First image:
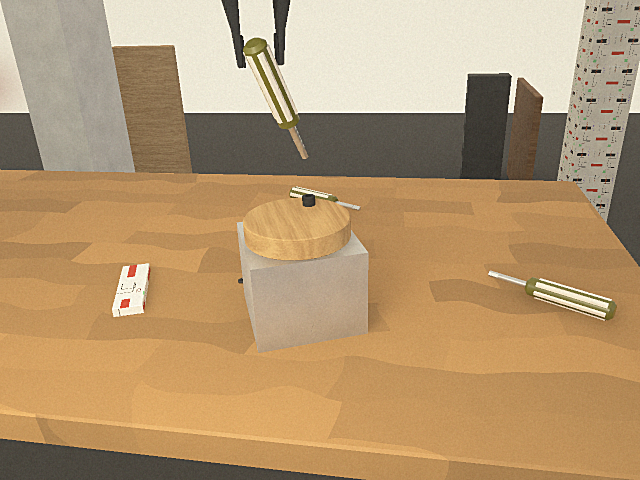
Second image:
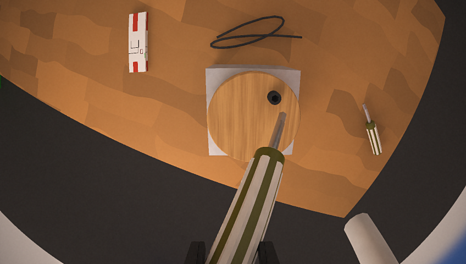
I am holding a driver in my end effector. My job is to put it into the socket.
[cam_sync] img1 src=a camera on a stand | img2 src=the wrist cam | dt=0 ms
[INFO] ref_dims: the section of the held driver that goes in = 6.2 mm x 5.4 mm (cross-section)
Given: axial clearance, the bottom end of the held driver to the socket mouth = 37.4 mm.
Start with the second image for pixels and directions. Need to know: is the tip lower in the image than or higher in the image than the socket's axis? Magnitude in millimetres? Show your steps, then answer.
Tip at (282, 114), socket at (275, 98)
Gap along the axis ≈ 37.4 mm
Pushed straight in, it lands at (272, 102)
Its miss has a component of 3.5 px toward the bottom of the picture
Scale that way ≈ 1.08 px/mm
Offset = 3.5 / 1.08 = 3.2 mm
=> 3.2 mm lower

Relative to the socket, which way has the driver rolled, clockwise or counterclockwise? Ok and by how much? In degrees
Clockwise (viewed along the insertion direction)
Can't tell exactly from this view: somewhere between 16 degrees clockwise and 19 degrees counterclockwise. I'd look again from closer, or from another side.

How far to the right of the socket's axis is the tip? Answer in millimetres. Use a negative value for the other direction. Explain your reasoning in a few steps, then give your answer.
Tip at (282, 114), socket at (275, 98)
Gap along the axis ≈ 37.4 mm
Pushed straight in, it lands at (272, 102)
Its miss has a component of 2.1 px left
Scale that way ≈ 1.08 px/mm
Offset = 2.1 / 1.08 = 1.9 mm
=> -1.9

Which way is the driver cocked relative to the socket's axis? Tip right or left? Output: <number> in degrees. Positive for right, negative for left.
21

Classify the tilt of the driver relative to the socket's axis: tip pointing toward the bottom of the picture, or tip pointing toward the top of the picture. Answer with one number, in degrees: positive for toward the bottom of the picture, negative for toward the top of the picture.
-21

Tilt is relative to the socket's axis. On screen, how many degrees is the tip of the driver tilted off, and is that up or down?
21°, up
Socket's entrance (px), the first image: (308, 195)
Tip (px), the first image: (305, 157)
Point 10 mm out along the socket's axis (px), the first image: (308, 185)
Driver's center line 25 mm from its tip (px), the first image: (295, 136)
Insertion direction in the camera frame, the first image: [0.04, 0.91, 0.42]
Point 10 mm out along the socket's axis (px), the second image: (277, 101)
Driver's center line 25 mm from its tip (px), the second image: (275, 138)
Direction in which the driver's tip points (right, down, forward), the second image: [0.36, -0.65, 0.67]
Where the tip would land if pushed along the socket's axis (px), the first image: (307, 197)
